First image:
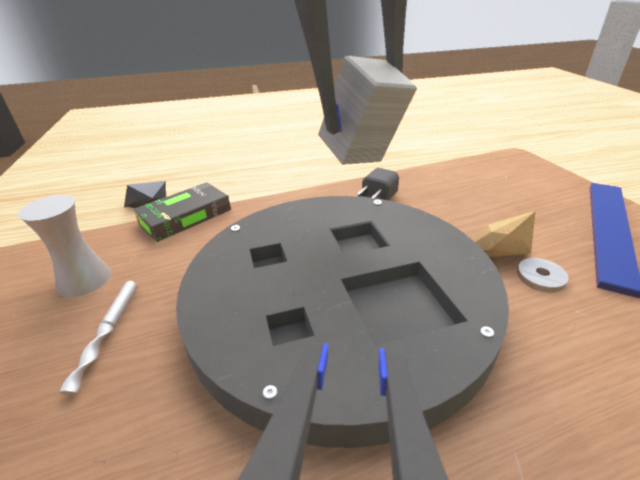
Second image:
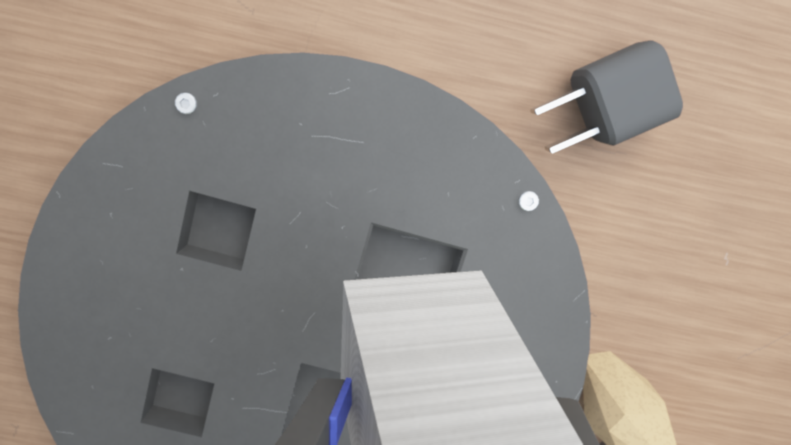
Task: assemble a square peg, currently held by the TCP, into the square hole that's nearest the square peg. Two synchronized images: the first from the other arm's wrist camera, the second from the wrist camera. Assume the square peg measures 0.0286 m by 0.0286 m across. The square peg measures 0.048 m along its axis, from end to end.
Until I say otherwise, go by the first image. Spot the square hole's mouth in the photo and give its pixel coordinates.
[358, 236]
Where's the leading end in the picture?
[348, 149]
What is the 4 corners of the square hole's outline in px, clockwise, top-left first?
[330, 229], [370, 221], [388, 245], [345, 254]
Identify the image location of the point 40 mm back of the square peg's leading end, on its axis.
[375, 85]
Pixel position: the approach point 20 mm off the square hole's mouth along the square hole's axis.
[359, 210]
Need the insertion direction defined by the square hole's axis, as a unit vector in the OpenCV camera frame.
[0.03, 0.81, 0.58]
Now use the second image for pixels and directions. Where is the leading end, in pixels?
[407, 326]
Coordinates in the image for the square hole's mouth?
[405, 282]
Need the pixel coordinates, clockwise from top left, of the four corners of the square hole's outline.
[373, 226], [464, 251], [436, 335], [348, 312]
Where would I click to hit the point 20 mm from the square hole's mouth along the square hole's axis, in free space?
[408, 305]
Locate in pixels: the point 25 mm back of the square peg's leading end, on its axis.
[439, 418]
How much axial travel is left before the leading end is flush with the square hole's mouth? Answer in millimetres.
57.4 mm
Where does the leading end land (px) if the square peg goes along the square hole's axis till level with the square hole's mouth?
[399, 252]
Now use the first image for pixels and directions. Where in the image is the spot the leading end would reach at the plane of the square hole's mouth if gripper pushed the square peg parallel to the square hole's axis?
[347, 230]
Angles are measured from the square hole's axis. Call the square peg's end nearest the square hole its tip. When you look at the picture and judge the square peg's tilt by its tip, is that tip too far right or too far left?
The tip is too far left.
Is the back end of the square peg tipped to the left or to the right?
right
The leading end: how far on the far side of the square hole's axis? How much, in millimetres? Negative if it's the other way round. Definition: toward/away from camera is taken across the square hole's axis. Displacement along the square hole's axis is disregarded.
6.7
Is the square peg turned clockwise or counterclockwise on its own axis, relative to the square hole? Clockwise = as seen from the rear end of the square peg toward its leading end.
Counterclockwise
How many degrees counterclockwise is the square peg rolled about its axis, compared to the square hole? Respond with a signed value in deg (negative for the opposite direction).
14
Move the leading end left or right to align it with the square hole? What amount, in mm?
Right, 7.4 mm
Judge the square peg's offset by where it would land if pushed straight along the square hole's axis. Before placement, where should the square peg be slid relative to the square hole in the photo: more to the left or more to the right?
It should be slid more to the right.
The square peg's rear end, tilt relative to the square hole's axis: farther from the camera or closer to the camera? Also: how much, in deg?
Closer, 8°
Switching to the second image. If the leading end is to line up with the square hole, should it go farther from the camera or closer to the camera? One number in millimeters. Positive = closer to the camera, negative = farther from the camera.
-10.0
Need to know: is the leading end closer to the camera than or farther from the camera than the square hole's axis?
Closer
